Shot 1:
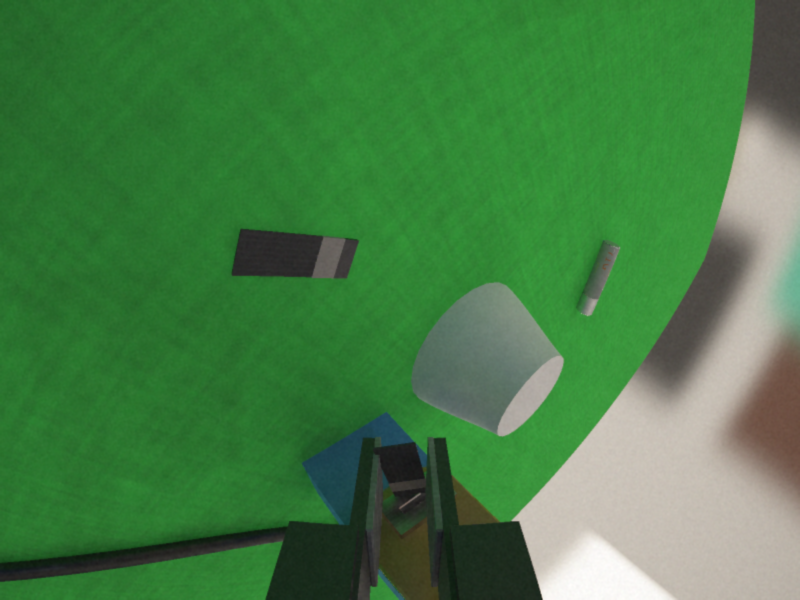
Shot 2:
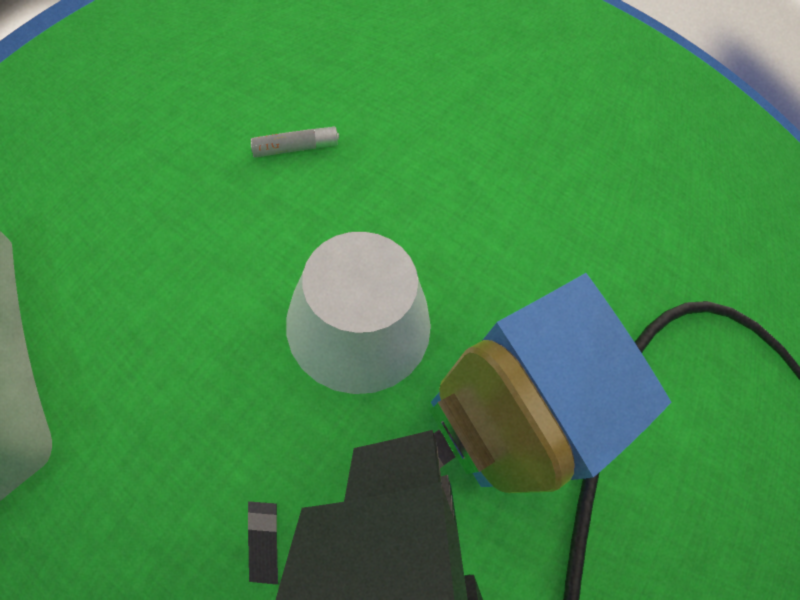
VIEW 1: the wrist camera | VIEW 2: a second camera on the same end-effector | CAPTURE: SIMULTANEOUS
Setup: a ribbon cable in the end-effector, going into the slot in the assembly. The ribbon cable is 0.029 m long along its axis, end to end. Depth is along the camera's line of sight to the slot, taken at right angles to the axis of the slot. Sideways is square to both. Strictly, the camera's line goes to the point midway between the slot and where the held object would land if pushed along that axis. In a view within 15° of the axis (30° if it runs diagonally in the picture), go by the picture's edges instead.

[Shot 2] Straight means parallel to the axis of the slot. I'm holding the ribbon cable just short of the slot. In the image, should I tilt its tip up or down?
Down

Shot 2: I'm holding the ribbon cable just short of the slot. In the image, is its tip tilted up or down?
Up

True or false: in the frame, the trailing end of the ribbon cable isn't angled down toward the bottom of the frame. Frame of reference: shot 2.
False

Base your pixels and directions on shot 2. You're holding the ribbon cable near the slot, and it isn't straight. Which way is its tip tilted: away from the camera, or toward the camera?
toward

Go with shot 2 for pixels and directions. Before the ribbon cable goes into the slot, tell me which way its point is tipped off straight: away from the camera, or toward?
Toward

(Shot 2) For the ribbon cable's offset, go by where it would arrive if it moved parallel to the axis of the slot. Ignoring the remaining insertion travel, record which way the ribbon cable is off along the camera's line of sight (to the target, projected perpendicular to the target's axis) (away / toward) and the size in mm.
Away, 2.4 mm
